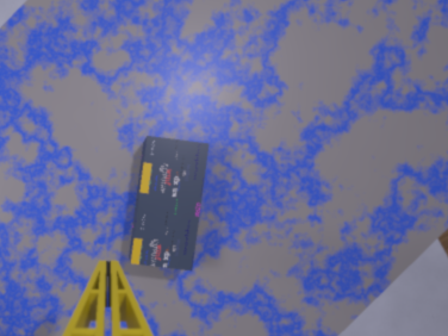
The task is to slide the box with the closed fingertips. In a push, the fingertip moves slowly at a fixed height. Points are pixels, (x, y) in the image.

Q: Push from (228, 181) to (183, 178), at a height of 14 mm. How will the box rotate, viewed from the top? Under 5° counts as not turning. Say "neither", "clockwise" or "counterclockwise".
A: counterclockwise
